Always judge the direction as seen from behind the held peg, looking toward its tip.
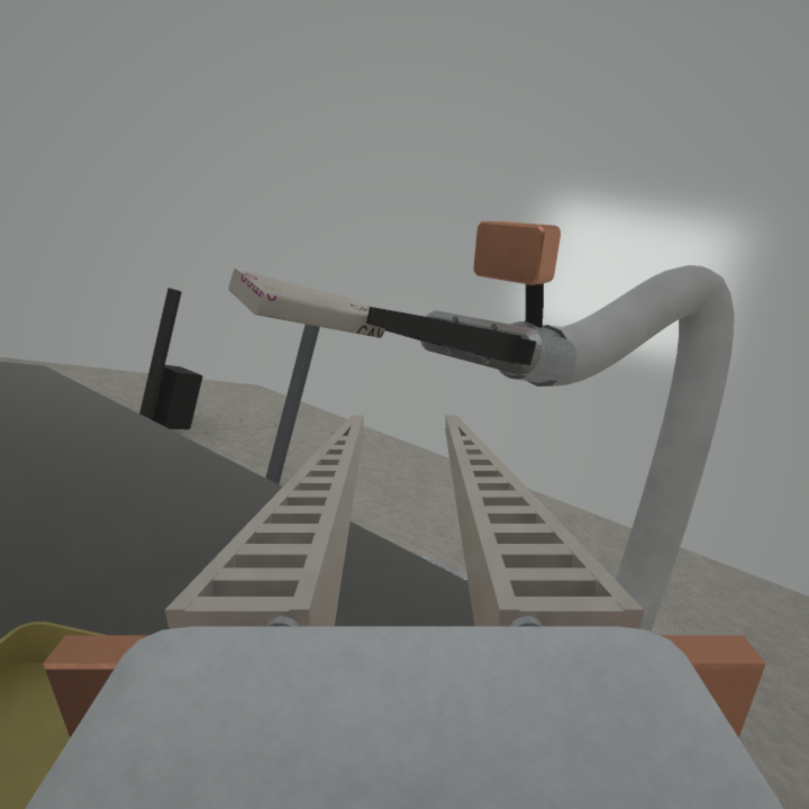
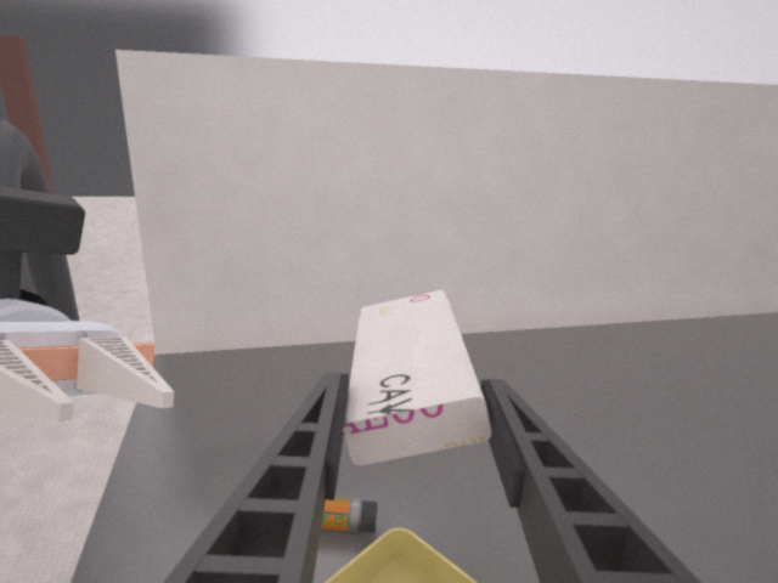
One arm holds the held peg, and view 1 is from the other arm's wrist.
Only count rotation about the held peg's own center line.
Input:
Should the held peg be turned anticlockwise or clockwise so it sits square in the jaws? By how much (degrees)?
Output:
Clockwise, 16°
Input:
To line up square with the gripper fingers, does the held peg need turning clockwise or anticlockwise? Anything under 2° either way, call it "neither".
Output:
Clockwise
